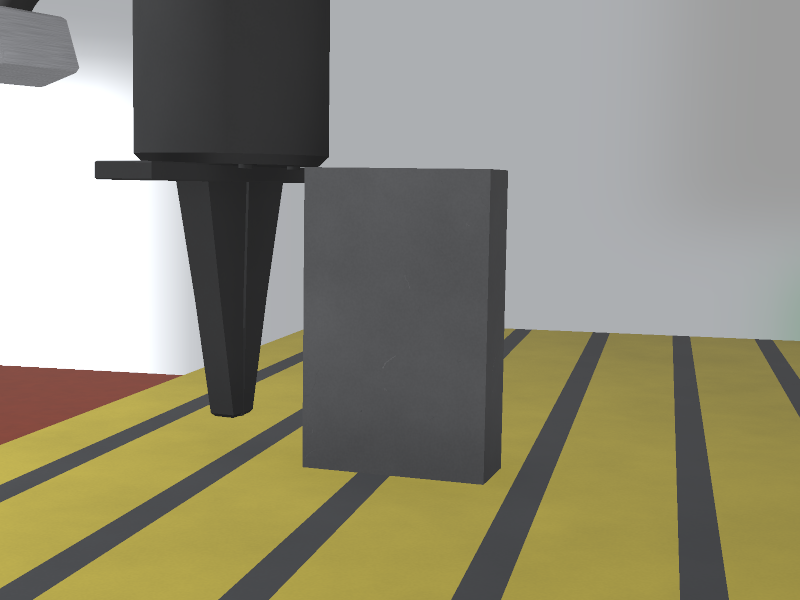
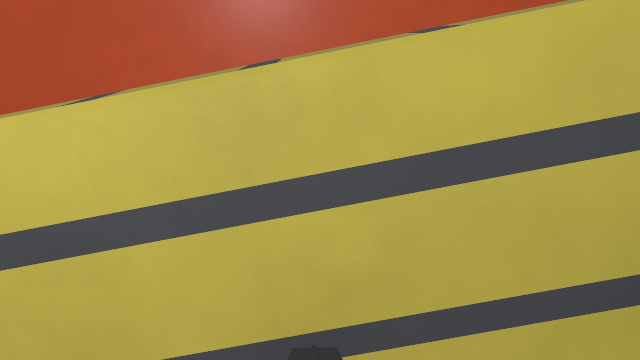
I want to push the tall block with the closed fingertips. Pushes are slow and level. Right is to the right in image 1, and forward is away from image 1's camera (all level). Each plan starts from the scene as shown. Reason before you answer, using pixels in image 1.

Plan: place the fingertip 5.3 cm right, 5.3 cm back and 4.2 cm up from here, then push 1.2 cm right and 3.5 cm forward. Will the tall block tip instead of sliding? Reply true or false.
Center of mass: (404, 320)
Path: (374, 321) to (409, 310)
The push is 5.5 cm up, and the edge of the base is 1.2 cm past the center of mass.
Tipping takes table friction over about 0.2, and most tables have more.
Answer: true

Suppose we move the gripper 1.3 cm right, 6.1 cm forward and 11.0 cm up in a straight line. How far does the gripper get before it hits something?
Path of the gripper's tip: (231, 414) to (285, 123)
Height above the table: 1.3 cm to 12.3 cm
Nothing is in the way.
Answer: All the way

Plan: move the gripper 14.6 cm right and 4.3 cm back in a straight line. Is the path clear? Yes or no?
Path of the gripper's tip: (231, 414) to (650, 446)
Height above the table: 1.3 cm to 1.3 cm
After 1.6 cm, the body of the gripper hits the tall block at (332, 169).
Answer: No

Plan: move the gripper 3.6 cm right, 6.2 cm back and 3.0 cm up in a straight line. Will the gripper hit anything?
Path of the gripper's tip: (231, 414) to (319, 362)
Height above the table: 1.3 cm to 4.3 cm
After 3.9 cm, a finger hits the tall block at (321, 167).
Answer: Yes
